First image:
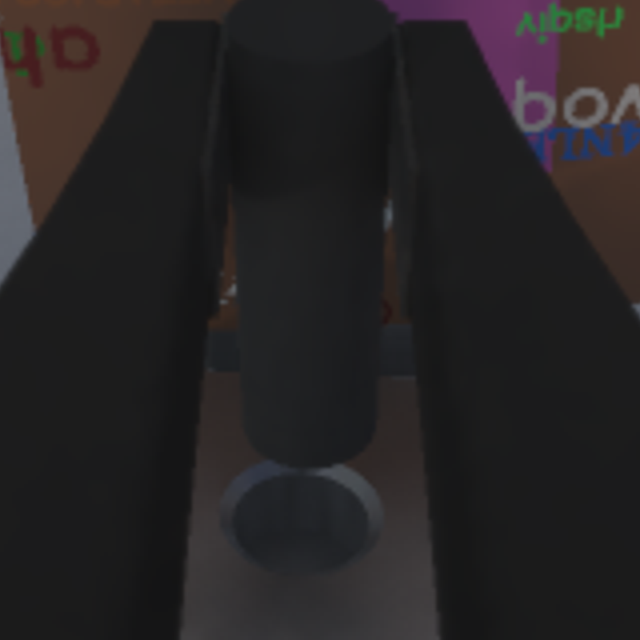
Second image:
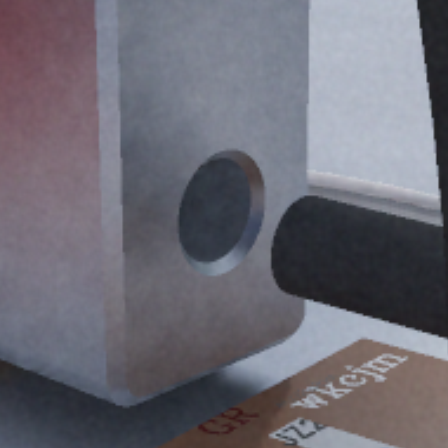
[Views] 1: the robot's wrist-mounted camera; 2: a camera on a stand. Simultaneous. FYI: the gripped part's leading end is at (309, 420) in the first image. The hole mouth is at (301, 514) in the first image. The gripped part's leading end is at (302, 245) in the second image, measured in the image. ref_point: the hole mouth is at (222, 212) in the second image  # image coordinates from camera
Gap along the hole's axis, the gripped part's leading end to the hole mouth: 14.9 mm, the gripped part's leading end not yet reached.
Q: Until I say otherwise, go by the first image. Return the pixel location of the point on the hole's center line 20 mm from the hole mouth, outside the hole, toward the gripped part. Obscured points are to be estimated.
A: (309, 397)

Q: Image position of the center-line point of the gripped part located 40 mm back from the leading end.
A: (309, 108)

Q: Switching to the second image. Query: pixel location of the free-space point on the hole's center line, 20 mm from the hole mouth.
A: (333, 244)

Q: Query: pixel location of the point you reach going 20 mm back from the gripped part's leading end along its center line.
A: (425, 277)

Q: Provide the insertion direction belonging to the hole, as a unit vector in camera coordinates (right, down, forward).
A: [-0.76, -0.24, 0.61]

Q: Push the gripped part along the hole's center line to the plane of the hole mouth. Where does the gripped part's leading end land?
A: (221, 222)

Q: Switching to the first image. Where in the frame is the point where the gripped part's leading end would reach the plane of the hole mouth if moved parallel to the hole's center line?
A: (303, 505)

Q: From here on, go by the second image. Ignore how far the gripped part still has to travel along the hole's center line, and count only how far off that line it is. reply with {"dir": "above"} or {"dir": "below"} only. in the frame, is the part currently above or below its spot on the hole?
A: {"dir": "below"}

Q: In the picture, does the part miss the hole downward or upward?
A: It misses downward in the picture.

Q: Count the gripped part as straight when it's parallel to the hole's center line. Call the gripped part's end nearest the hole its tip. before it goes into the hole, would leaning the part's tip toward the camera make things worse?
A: yes

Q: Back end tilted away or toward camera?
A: away

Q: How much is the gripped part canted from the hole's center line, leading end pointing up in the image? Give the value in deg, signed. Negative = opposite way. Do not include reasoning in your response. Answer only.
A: -1

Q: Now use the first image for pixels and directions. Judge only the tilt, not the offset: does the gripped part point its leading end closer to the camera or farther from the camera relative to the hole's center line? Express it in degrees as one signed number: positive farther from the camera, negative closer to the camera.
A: 0

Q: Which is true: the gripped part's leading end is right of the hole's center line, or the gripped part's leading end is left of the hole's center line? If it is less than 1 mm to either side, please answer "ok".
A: ok
